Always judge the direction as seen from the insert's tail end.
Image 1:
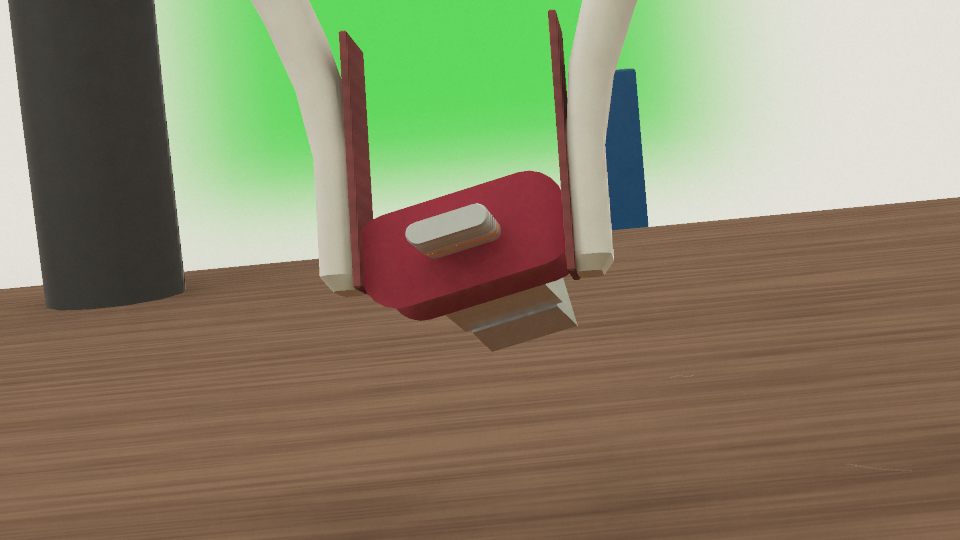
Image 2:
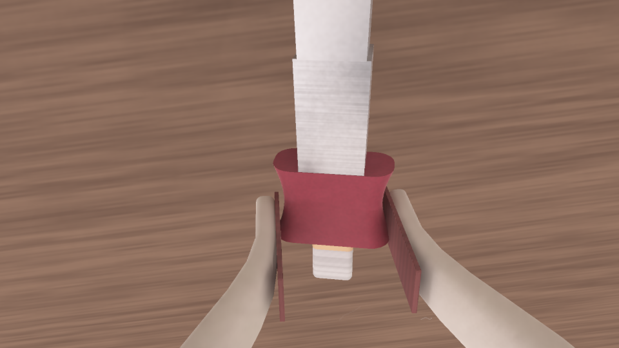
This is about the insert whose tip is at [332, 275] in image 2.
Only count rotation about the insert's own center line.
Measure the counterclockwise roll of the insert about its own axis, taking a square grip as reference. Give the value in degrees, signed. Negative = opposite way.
-13
